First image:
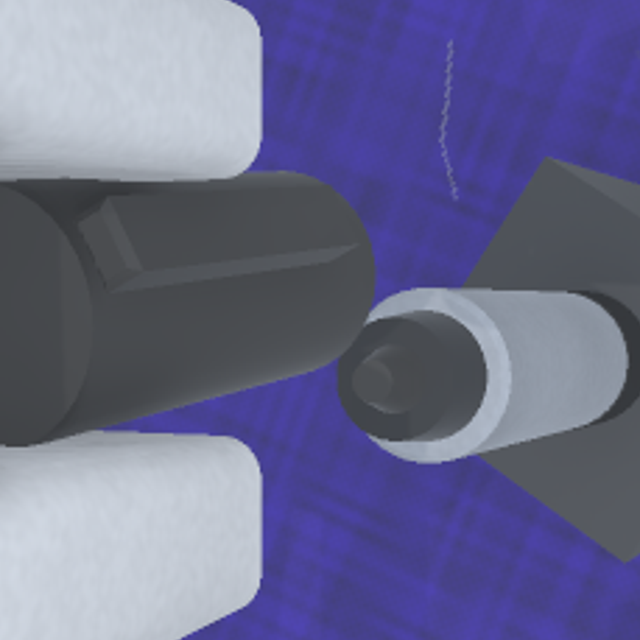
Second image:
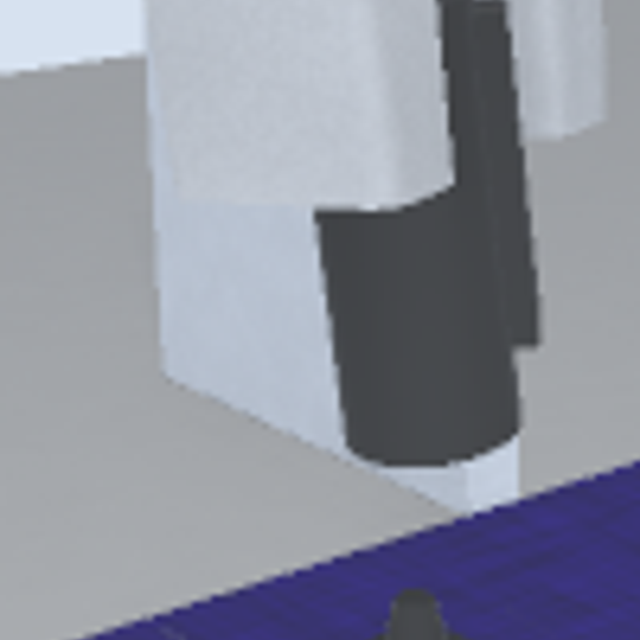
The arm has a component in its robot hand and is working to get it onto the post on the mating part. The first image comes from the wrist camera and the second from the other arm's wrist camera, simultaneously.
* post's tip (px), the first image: (372,381)
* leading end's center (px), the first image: (283,273)
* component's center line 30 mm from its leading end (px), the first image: (42,309)
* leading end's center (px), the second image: (434,433)
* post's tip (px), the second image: (414,597)
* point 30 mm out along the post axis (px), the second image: (403,228)
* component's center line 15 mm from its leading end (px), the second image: (412,258)
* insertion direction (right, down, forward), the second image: [0.01, 0.97, 0.25]
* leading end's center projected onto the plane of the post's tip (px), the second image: (437,555)
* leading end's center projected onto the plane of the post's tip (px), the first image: (339,275)

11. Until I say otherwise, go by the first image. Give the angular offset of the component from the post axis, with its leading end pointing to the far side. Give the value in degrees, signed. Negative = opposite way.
-3.3

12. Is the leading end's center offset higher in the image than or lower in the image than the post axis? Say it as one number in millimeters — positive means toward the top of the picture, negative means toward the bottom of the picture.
8.2

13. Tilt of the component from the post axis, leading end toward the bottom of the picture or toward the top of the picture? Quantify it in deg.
up, 4.7°

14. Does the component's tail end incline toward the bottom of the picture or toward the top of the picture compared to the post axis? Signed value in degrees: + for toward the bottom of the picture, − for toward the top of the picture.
4.7

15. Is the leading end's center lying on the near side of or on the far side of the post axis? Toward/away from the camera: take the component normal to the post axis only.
far side
